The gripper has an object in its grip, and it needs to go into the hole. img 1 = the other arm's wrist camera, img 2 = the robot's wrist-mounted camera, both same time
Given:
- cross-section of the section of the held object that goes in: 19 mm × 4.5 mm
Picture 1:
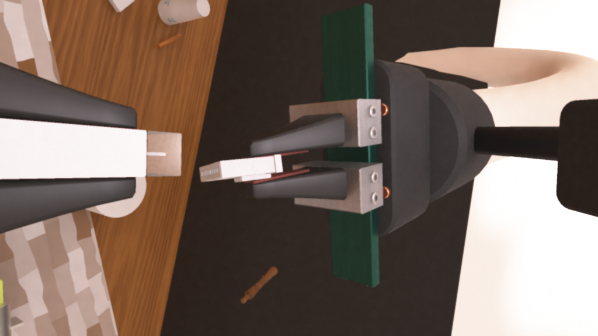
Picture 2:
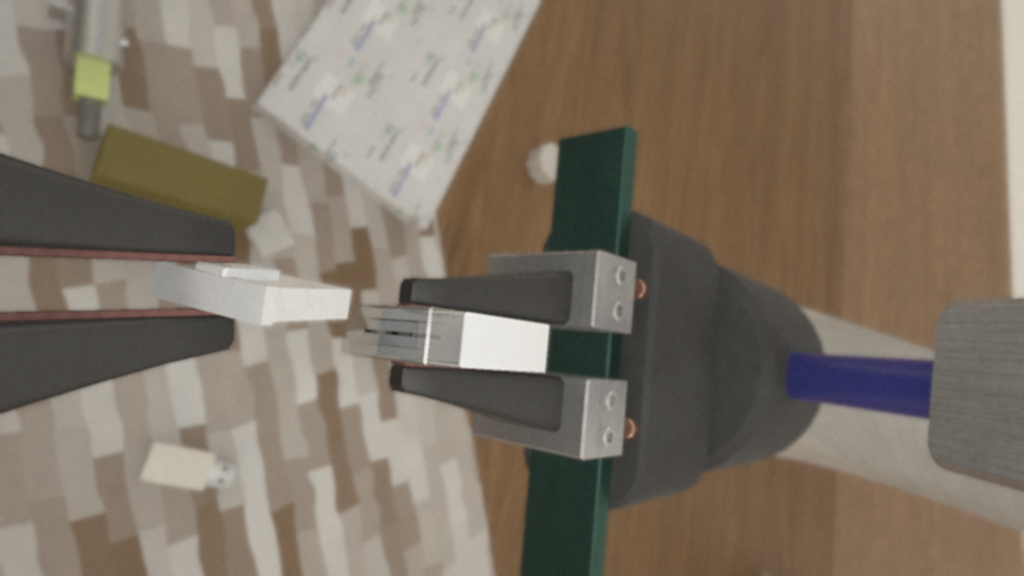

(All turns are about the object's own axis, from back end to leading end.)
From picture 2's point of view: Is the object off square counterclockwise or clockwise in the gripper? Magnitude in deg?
clockwise, 10 deg
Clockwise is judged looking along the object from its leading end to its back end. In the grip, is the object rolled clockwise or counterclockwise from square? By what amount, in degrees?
counterclockwise, 10 deg
